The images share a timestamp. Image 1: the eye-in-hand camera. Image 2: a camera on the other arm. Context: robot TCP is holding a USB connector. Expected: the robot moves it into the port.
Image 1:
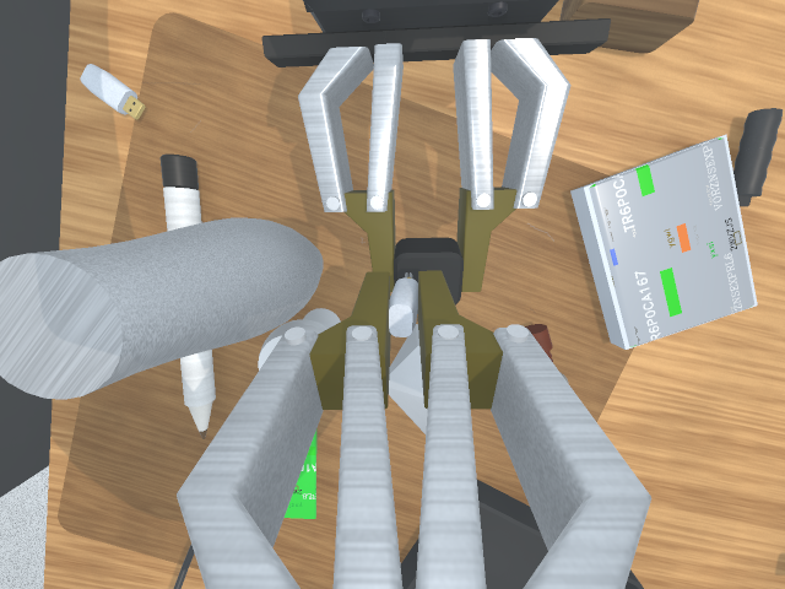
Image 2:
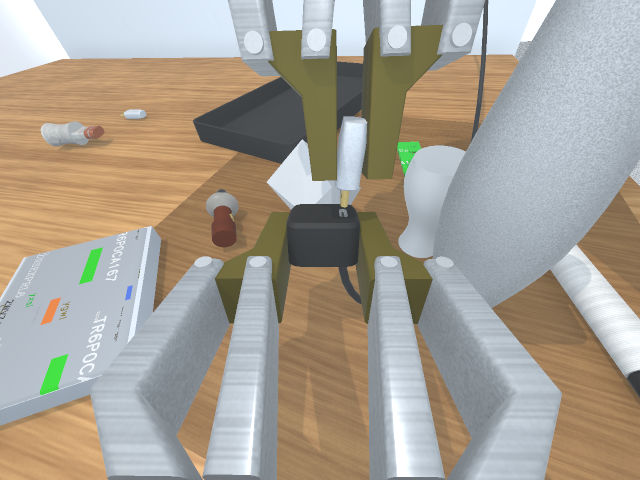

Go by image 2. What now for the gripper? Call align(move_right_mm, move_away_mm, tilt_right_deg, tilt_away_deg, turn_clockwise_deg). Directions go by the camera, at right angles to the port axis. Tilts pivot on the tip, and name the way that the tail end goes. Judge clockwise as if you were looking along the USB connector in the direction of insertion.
align(0.1, 0.0, -5, 9, 0)

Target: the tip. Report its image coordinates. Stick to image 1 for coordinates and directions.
[408, 287]

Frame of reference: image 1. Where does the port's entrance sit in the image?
[408, 282]

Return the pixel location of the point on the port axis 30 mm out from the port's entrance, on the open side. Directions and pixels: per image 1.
[408, 331]

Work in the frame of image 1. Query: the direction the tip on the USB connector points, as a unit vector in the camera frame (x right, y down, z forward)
[0.13, -0.37, 0.92]

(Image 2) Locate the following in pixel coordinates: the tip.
[343, 202]

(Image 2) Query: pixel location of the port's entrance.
[343, 212]

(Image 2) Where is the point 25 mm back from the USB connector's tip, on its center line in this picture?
[353, 128]

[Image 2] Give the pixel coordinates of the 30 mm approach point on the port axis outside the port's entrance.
[346, 122]

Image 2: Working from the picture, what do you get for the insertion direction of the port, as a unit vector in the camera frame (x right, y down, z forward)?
[0.00, 0.90, 0.43]

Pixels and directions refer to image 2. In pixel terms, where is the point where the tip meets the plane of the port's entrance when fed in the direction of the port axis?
[343, 212]

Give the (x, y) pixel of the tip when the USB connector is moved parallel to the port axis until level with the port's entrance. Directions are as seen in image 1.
[408, 282]
